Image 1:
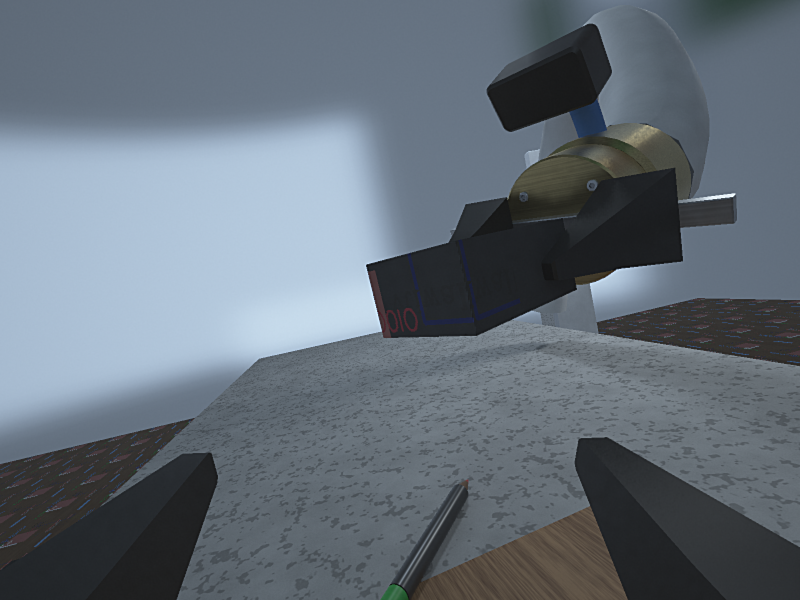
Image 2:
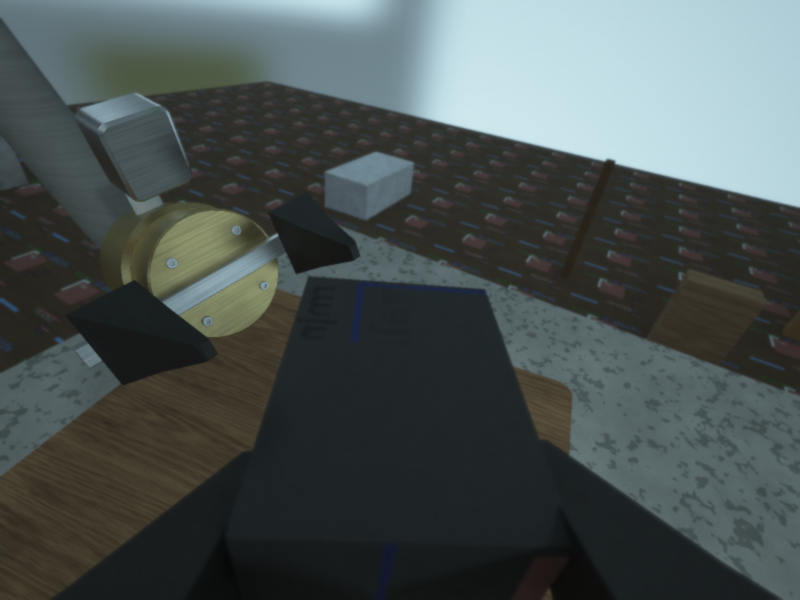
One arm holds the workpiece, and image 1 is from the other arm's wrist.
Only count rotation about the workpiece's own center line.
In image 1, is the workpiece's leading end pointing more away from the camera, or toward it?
Toward
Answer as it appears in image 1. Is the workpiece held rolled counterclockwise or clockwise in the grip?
Counterclockwise
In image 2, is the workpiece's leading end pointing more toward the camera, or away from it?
Away
